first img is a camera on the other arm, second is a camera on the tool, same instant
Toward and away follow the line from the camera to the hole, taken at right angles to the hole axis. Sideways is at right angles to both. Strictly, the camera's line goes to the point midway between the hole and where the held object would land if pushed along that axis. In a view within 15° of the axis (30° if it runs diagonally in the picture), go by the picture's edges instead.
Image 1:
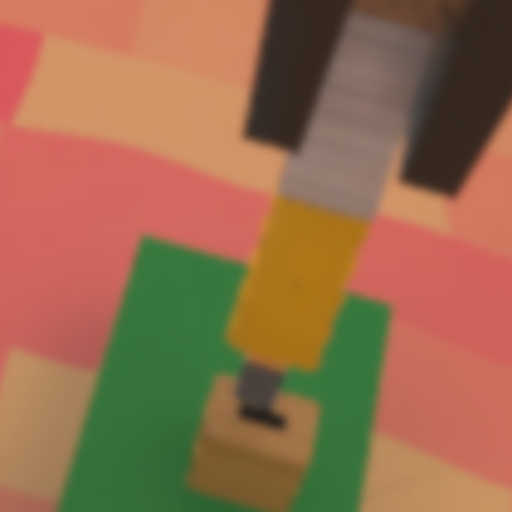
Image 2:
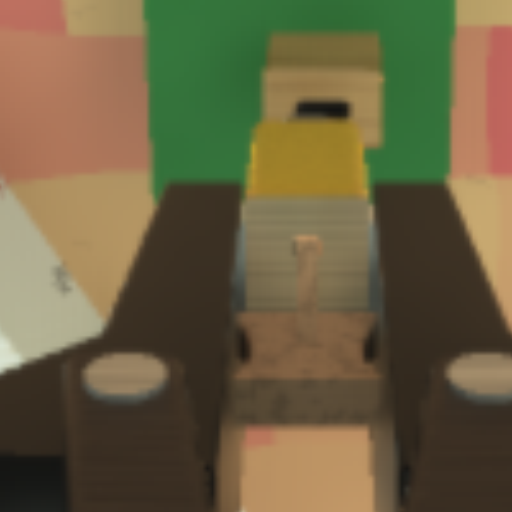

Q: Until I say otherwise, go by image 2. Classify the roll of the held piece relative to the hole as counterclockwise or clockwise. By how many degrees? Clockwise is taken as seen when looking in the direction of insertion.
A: Can't tell exactly from this view: probably between 25° clockwise and 4° counterclockwise. I'd look again from closer, or from another side.
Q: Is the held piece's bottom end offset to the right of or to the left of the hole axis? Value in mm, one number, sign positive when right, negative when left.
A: -1.7
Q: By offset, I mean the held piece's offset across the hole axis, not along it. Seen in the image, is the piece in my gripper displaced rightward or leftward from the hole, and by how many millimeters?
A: Leftward, 1.7 mm
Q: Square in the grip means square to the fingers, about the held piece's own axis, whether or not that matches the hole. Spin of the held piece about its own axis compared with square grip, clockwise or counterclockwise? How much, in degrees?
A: Unclear from this view: somewhere between 23° clockwise and 6° counterclockwise. I'd look again from closer, or from another side.
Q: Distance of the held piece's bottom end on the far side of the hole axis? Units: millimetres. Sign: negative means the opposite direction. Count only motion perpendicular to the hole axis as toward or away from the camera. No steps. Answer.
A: 0.2
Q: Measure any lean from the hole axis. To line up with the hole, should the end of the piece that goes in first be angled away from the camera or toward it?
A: toward
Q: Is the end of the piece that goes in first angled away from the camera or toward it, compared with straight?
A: away
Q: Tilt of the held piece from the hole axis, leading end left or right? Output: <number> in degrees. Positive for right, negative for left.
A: -1
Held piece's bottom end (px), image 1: (253,400)
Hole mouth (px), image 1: (262,416)
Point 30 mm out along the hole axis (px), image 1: (318,264)
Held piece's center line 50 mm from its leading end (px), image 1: (369,76)
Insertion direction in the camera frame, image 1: [-0.06, 0.69, 0.72]
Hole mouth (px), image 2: (323,110)
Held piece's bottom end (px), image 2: (307,122)
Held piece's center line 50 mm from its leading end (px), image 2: (307,293)
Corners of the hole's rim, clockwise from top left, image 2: (297,101), (349,102), (349,119), (297,119)
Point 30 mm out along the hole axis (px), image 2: (320,237)
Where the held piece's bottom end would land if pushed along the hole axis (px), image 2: (307,112)
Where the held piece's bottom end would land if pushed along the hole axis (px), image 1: (248,413)
